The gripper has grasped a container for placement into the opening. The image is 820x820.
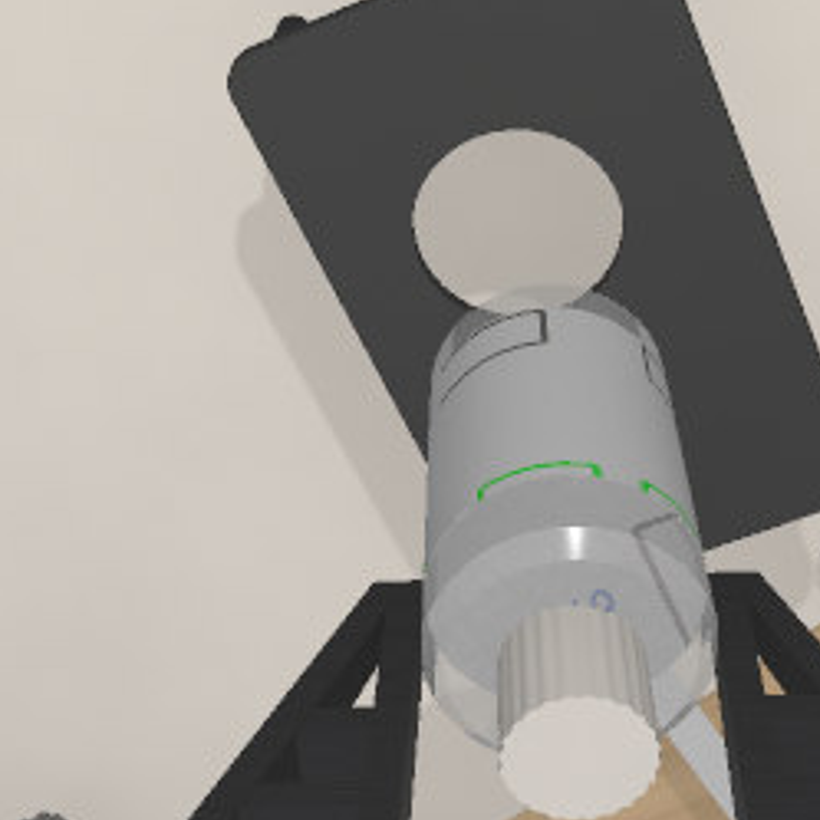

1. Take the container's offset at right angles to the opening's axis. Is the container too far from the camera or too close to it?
Too close to the camera, by 1.6 mm.

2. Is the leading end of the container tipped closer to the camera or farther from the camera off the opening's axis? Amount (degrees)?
farther, 0.6 degrees

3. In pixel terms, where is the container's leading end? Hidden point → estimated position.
(547, 381)

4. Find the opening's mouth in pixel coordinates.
(518, 230)

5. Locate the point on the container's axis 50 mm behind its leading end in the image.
(571, 661)

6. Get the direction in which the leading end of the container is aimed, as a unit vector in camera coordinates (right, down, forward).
[-0.05, -0.50, 0.87]

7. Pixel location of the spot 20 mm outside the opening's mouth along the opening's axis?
(516, 296)

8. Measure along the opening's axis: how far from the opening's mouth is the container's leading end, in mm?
44.4 mm

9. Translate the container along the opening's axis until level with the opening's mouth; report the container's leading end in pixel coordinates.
(545, 219)
